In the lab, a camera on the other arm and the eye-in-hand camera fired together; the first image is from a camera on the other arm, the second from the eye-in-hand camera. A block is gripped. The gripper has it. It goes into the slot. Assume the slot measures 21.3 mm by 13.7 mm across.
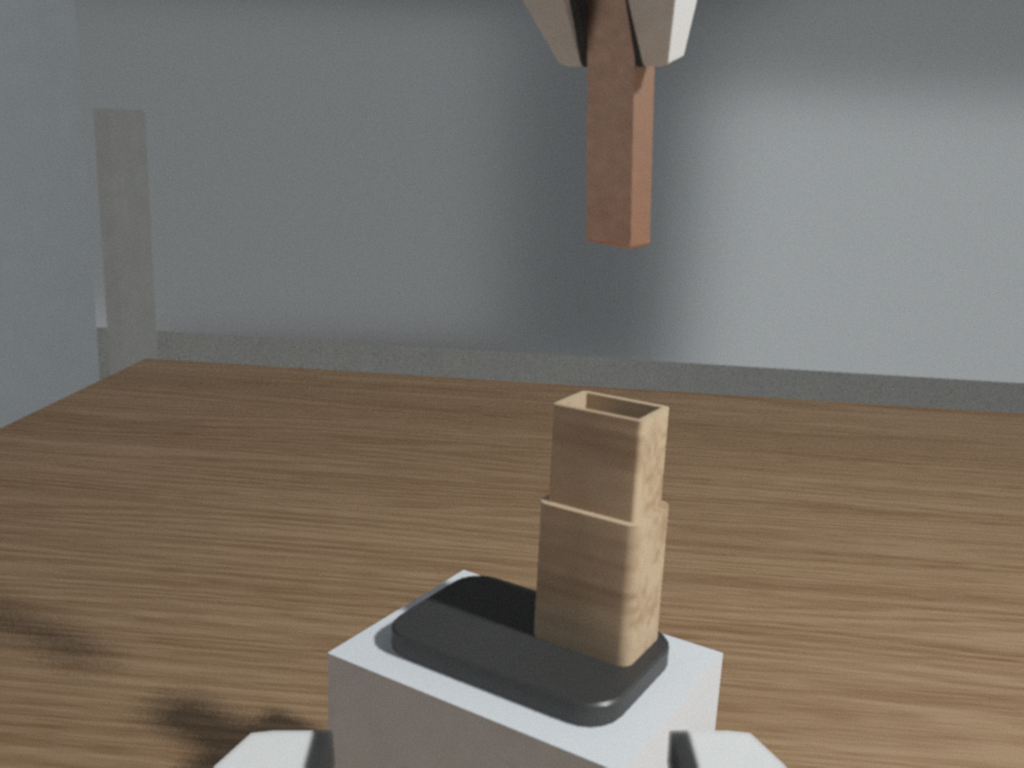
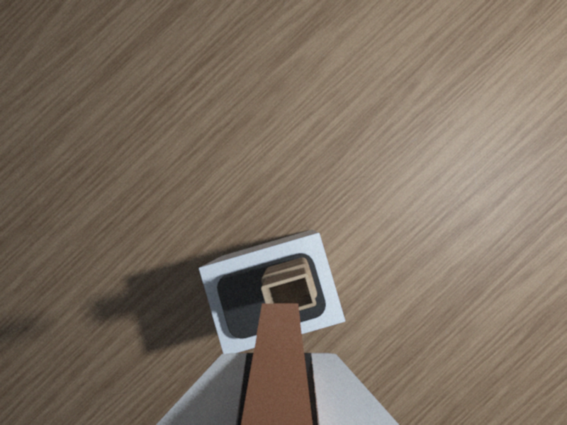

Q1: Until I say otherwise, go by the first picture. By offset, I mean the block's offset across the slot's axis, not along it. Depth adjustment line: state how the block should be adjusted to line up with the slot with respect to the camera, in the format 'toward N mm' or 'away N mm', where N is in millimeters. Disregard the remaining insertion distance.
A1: toward 3.4 mm

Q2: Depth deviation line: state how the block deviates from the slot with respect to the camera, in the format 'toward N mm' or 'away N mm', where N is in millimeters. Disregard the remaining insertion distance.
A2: away 3.4 mm

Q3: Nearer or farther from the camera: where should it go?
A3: nearer

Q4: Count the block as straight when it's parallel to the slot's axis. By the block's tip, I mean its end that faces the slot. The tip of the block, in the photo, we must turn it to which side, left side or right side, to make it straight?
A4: left

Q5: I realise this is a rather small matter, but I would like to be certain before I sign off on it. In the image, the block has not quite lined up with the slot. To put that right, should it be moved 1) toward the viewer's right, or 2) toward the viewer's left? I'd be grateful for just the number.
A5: 1

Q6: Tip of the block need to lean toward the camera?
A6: Yes

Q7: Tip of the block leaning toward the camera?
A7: No

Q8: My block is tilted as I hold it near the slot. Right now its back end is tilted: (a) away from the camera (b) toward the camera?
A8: b
